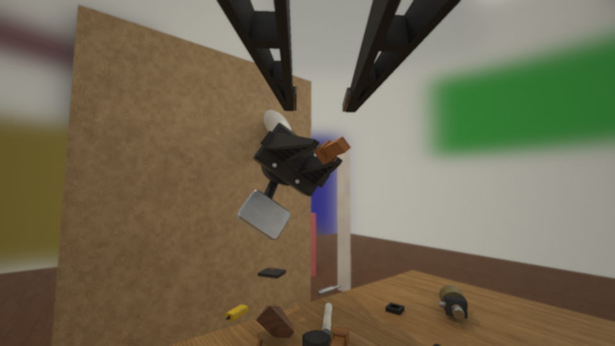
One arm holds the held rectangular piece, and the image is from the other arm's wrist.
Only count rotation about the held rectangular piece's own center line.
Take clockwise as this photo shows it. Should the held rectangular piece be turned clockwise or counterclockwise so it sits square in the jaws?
Counterclockwise
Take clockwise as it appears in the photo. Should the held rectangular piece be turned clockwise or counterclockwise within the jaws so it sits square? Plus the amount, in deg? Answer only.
Counterclockwise, 16°
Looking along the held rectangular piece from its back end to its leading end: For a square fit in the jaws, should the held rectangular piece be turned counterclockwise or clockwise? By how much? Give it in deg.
Clockwise, 16°
